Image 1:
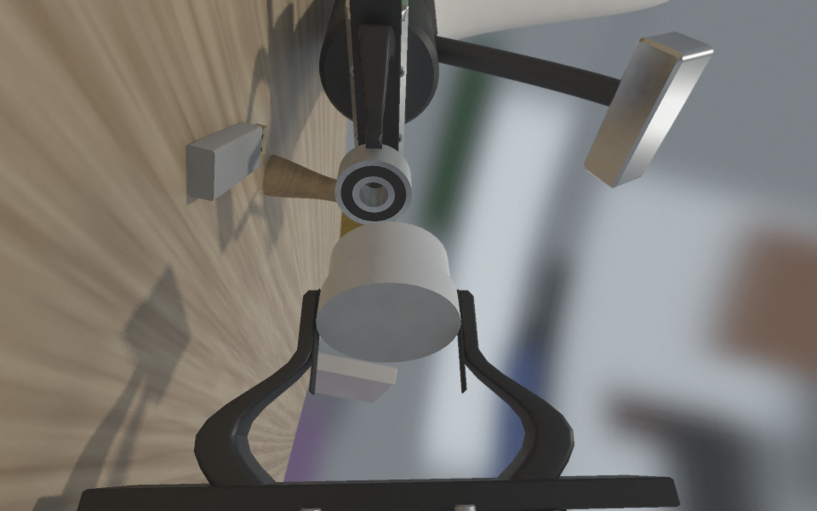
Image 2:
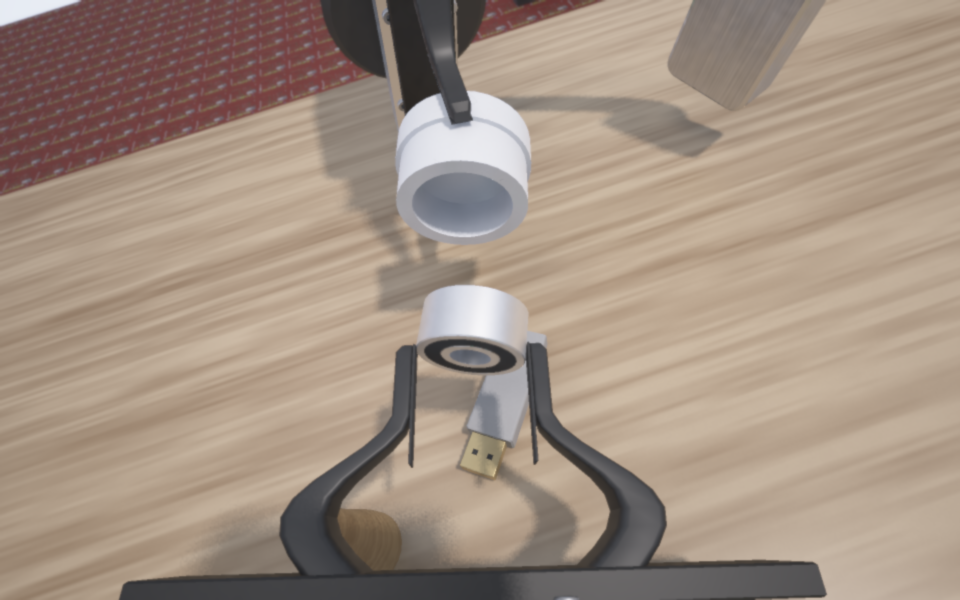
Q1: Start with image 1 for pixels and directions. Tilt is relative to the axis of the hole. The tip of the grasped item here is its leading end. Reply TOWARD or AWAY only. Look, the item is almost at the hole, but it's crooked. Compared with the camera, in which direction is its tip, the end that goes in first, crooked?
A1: TOWARD
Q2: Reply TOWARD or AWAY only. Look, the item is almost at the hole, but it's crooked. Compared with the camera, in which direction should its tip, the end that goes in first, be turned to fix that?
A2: AWAY
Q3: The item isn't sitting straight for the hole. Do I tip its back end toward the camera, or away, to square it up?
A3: Toward
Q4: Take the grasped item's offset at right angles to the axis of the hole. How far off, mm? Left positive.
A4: 6.1 mm
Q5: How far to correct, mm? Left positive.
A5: -6.1 mm
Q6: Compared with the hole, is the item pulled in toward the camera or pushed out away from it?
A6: Pulled in
